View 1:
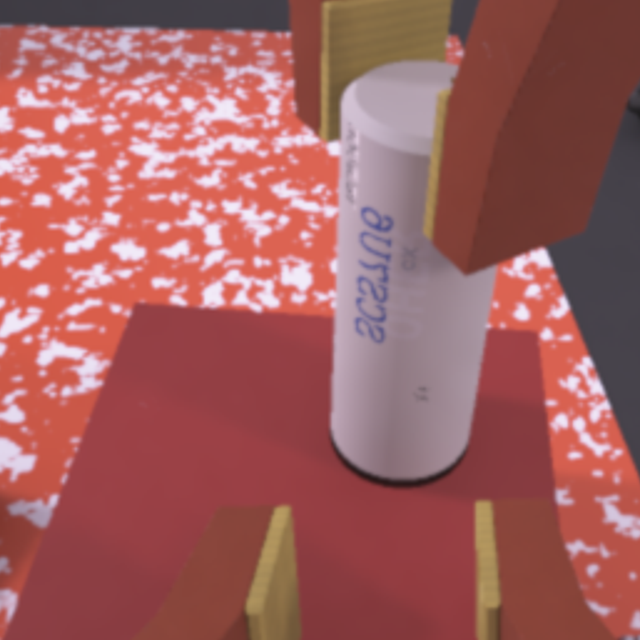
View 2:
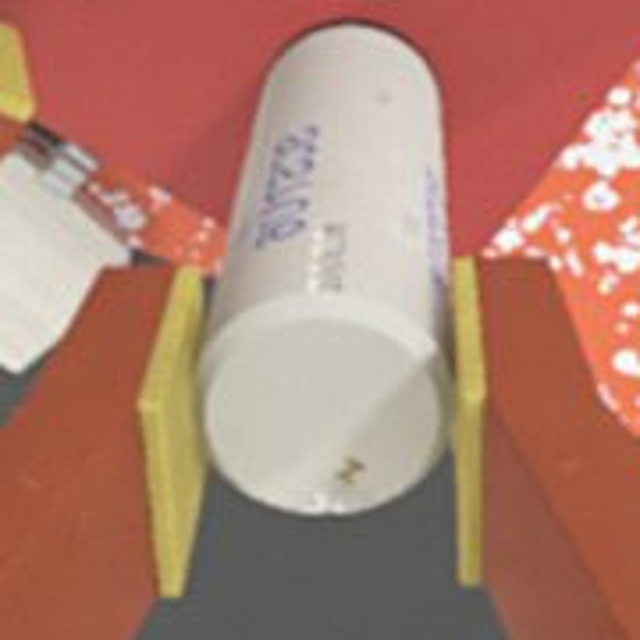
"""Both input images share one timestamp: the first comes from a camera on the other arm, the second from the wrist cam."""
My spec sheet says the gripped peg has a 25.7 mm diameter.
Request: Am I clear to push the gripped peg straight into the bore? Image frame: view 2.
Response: Yes. It's lined up and straight, so guide it straight in.
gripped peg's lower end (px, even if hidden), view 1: (400, 430)
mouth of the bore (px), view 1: (400, 432)
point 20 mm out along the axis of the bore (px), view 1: (407, 355)
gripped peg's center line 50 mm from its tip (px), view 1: (422, 212)
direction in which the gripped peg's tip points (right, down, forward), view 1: [-0.12, 0.77, 0.63]
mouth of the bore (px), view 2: (351, 101)
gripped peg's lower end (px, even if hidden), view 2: (351, 103)
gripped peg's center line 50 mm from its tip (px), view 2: (333, 298)
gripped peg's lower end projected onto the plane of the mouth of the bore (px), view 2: (351, 101)
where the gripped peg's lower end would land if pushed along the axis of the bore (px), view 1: (400, 432)

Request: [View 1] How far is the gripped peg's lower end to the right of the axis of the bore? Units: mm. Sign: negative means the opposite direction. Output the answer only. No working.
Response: 0.0
